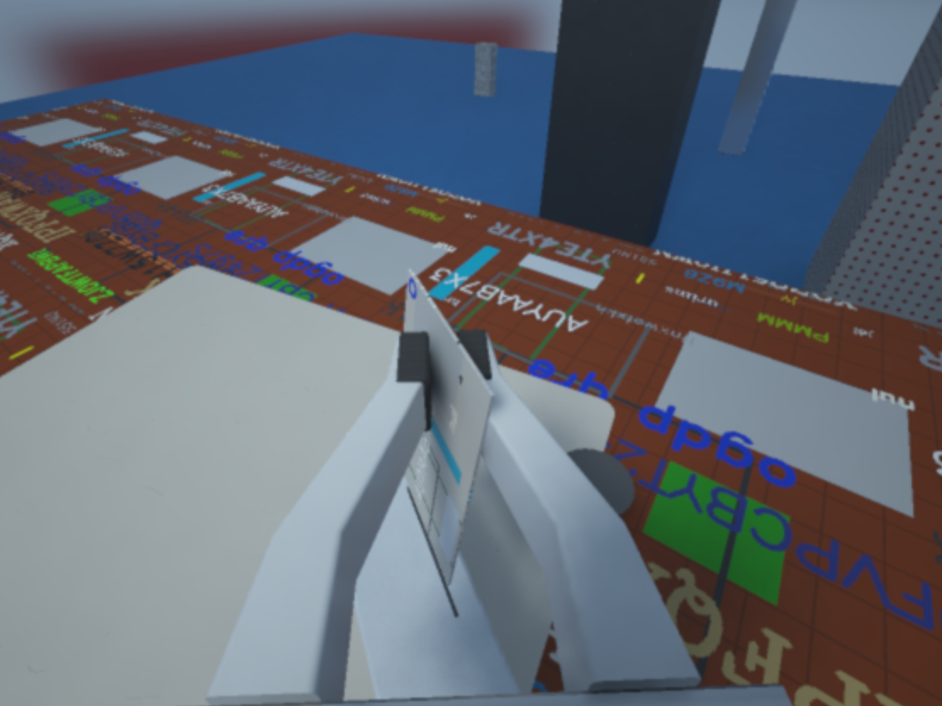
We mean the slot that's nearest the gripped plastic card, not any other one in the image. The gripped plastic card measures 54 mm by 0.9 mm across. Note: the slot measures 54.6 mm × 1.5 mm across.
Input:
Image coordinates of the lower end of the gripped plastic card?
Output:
(419, 511)
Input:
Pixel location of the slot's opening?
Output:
(429, 544)
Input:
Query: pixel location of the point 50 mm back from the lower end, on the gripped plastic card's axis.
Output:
(432, 416)
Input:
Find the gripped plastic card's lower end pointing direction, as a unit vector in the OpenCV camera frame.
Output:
[-0.11, 0.81, 0.57]
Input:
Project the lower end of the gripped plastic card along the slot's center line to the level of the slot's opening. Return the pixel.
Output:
(422, 544)
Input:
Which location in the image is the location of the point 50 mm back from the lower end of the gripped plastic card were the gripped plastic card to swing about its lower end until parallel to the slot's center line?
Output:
(410, 420)
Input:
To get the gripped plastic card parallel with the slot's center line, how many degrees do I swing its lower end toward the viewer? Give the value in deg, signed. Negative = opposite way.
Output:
-1
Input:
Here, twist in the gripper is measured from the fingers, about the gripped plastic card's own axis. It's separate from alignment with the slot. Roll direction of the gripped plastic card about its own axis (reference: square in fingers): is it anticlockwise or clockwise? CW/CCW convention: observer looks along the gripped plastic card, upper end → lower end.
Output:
Anticlockwise
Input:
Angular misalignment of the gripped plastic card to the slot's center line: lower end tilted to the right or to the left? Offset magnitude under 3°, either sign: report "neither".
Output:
Left
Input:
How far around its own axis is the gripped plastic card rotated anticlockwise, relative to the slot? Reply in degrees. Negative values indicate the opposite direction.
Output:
+1
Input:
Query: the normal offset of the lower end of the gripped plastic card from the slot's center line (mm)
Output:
2.7 mm
